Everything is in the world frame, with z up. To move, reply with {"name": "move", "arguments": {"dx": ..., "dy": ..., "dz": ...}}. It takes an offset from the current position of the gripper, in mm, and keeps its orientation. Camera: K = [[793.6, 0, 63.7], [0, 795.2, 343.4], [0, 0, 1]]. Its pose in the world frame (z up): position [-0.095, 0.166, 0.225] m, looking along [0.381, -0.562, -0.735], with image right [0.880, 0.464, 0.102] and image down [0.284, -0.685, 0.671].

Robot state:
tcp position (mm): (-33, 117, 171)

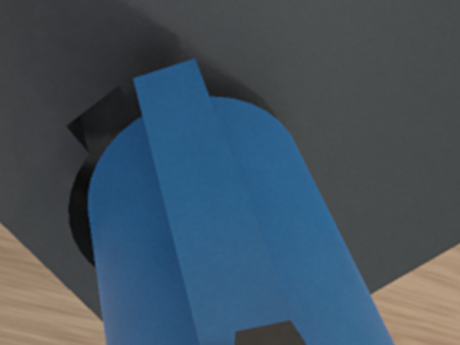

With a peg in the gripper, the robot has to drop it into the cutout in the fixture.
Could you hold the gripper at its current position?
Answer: {"name": "move", "arguments": {"dx": 0, "dy": 0, "dz": 0}}
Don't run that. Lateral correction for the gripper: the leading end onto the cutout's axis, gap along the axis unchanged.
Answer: {"name": "move", "arguments": {"dx": 0, "dy": -5, "dz": 0}}
